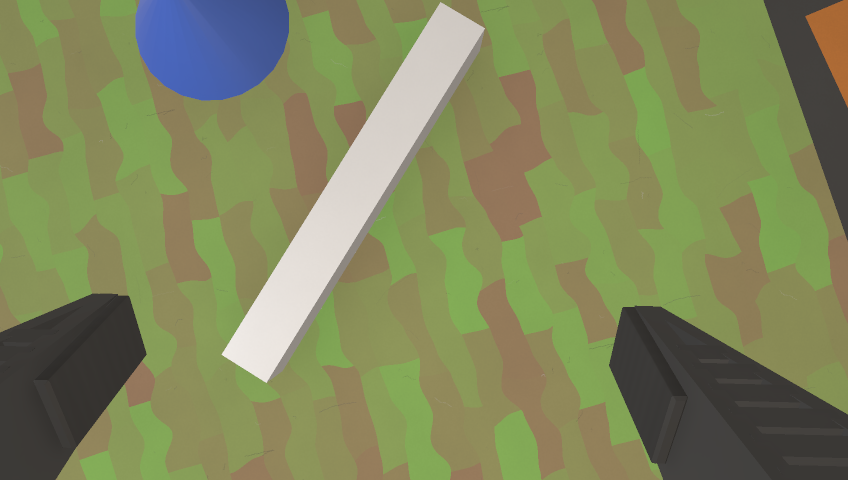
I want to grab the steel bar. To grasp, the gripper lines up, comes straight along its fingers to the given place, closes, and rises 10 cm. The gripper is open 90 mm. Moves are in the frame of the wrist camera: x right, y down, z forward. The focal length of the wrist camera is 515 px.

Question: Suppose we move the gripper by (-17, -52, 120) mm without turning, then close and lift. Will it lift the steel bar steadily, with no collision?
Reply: No

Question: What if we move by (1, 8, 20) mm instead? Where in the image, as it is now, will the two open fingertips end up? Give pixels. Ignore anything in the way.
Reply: (193, 346) and (586, 356)

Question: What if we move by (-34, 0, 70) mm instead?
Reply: (152, 289) and (429, 295)

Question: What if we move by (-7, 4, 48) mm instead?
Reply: (207, 311) and (526, 319)

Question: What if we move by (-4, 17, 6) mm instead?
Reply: (137, 403) and (583, 414)

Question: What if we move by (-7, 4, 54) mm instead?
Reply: (216, 307) and (522, 314)

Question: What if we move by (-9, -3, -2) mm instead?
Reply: (88, 308) and (570, 319)
